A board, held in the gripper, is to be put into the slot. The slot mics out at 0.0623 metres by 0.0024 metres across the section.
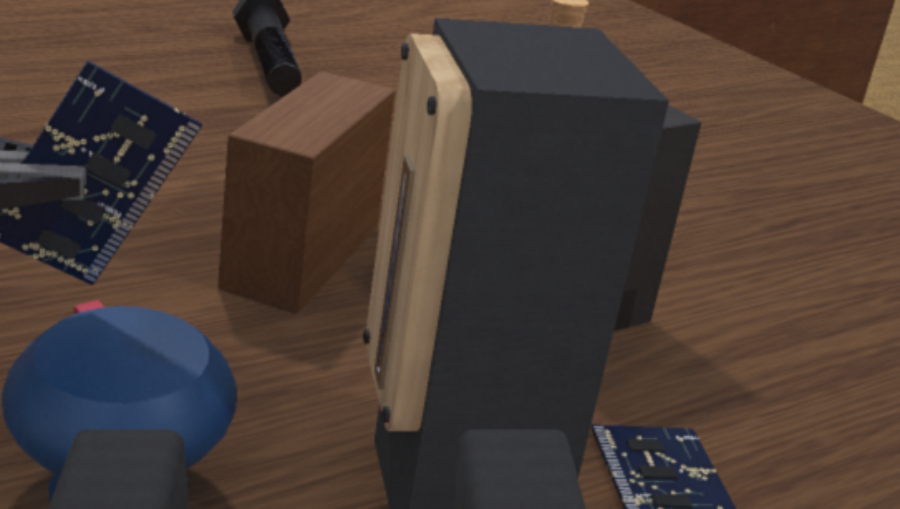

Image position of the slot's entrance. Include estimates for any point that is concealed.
(391, 276)

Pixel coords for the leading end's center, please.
(146, 206)

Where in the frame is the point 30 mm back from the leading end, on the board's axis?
(54, 159)

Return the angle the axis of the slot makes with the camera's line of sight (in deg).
79°

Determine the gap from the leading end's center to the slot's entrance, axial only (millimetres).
68.1 mm

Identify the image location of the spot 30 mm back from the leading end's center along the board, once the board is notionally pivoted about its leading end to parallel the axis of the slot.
(41, 202)

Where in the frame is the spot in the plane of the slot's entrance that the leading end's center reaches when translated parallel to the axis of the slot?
(373, 214)

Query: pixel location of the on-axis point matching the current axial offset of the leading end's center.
(142, 269)

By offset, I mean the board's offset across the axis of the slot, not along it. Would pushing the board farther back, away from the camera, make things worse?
Yes

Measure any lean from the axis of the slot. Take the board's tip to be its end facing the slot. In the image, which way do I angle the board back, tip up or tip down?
Tip up

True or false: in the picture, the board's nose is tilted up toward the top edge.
False

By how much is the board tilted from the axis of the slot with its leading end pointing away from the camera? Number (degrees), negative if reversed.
19

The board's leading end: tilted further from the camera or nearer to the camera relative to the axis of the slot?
Further

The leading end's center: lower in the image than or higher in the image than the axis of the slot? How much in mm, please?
Higher, 17.7 mm

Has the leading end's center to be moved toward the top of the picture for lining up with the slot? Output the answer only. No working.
No

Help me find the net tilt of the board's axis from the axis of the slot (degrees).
30°
